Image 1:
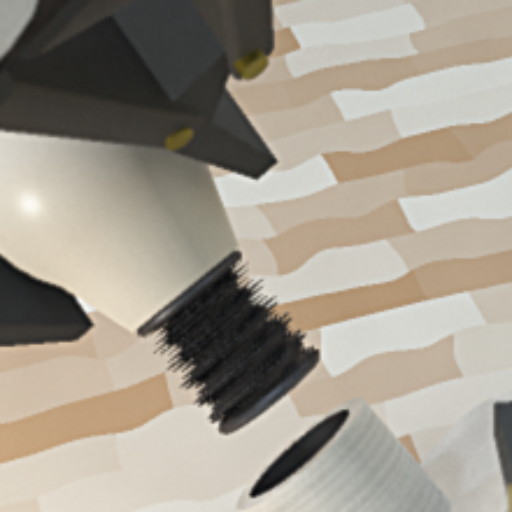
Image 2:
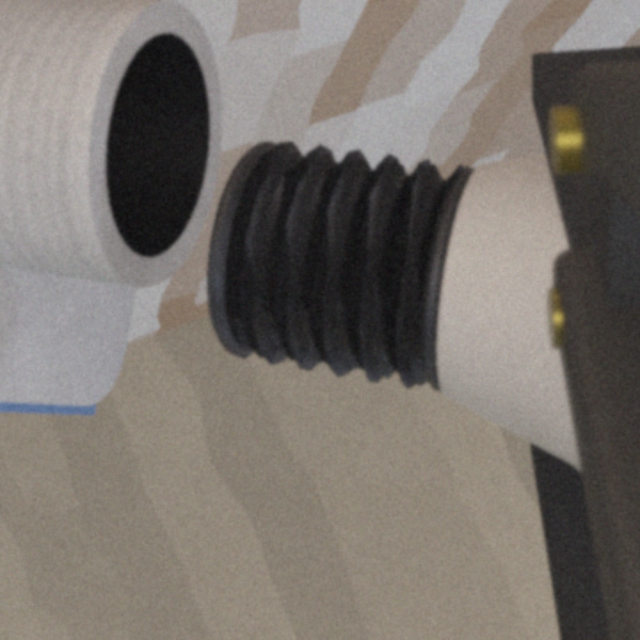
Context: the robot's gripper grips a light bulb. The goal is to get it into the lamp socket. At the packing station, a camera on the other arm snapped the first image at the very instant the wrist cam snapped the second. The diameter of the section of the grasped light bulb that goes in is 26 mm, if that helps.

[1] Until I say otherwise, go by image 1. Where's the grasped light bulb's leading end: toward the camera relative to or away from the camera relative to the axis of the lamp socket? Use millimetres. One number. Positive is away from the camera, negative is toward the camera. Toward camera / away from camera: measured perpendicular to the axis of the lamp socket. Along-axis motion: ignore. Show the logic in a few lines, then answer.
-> Image 1: leading end at (272, 395), lamp socket at (299, 452)
Image 2: leading end at (248, 247), lamp socket at (162, 146)
Let g be the gap along the axis, d the offset away from image 1's camera, and s the offset to the right in image 1
s ≈ 3.5 mm
In image 1 it looks 11.7 mm out along the axis: 0.98 g + 0.18 d = 11.7
In image 2 it looks 10.5 mm across the axis (down is positive): -0.81 d + 0.59 s = 10.5
Solving: g = 13.9 mm, d = -10.4 mm
Final answer: -10.4
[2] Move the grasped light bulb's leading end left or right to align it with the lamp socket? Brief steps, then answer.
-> Leading end at (272, 395), lamp socket at (299, 452)
Gap along the axis ≈ 13.9 mm
Pushed straight in, it lands at (318, 448)
Its miss has a component of 17.4 px right
Scale that way ≈ 4.95 px/mm
Offset = 17.4 / 4.95 = 3.5 mm
Final answer: left
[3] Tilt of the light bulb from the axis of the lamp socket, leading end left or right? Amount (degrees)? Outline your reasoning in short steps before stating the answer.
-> Leading end at (272, 395)
50 mm back along its center line: (101, 185)
If it were straight, that would be at (93, 191)
The difference has a component of 10.0 px right
At about 5.44 px/mm, that's 10.0 / 5.44 = 1.8 mm
Its rear end leans asin(1.8 / 50) = 2° that way, so its leading end points left
Final answer: left, 2°
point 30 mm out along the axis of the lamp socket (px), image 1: (201, 342)
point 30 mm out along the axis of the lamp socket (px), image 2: (398, 172)
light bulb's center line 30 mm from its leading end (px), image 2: (502, 286)
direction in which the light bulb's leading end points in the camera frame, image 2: [-0.95, -0.14, 0.27]
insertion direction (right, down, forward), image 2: [-0.95, -0.12, 0.30]
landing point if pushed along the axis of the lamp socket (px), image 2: (140, 232)
